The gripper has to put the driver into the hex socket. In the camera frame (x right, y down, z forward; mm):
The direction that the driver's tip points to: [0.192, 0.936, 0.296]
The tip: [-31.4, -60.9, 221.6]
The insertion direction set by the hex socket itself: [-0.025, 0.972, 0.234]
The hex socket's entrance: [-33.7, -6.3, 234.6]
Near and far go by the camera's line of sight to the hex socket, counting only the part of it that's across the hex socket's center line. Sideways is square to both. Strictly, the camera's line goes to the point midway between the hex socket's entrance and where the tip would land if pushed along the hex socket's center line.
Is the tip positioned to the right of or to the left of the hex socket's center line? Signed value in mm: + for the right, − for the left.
0.9

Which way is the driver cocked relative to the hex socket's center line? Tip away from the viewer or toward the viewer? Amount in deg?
Away, 2°

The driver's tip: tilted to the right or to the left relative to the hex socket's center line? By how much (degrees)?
Right, 13°
